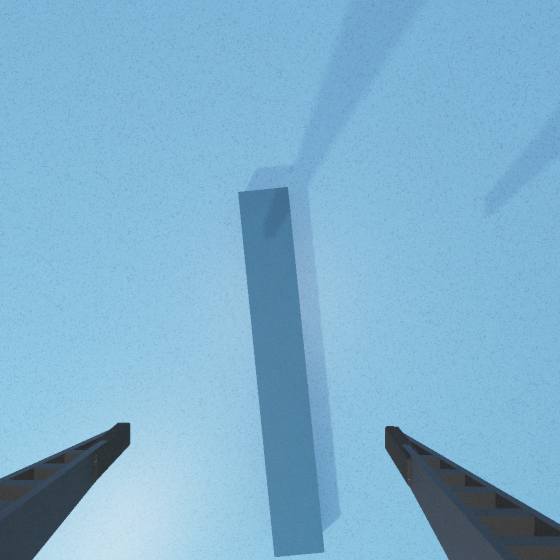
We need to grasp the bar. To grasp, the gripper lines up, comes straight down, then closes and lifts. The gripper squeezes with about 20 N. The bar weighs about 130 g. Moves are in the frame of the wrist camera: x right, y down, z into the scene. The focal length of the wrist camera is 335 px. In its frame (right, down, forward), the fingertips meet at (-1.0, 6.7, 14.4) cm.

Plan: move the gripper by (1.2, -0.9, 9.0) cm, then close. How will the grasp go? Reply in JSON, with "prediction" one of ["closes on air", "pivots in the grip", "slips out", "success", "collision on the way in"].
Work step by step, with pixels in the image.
Open fingertips: (205, 361) and (361, 363)
Their height above the table: 0.8 cm
Way in: clear.
The fingers overlap it by 0.9 cm from their tips.
Width at the pads: 3.4 cm
Once gripped, the pads press on it about 5° from head-on.
Weight: about 130 g
Center of mass: (281, 368), 0.4 cm horizontally from the middle of where it's gripped
The pads can hold that.
Answer: {"prediction": "success"}

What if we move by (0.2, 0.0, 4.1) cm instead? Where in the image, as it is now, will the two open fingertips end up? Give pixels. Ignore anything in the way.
(167, 399) and (364, 402)

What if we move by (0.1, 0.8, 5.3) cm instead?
(173, 406) and (358, 408)

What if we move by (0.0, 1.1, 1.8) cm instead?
(147, 439) and (372, 442)

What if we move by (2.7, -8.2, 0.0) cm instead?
(193, 242) and (447, 245)

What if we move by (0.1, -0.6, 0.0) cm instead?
(133, 419) and (387, 422)

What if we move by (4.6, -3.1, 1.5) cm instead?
(242, 354) and (473, 357)

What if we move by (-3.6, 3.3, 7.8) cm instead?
(128, 429) and (293, 431)

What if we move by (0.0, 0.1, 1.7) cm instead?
(146, 419) and (373, 422)
